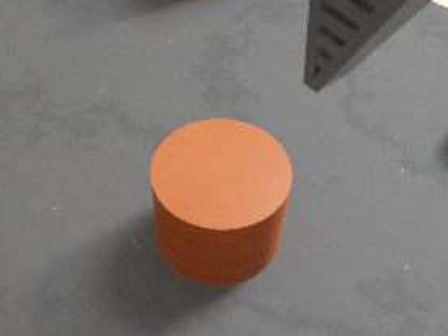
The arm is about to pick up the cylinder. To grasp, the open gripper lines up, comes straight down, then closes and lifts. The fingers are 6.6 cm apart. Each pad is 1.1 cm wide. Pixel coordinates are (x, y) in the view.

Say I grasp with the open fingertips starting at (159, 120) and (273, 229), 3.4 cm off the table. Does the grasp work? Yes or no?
Yes
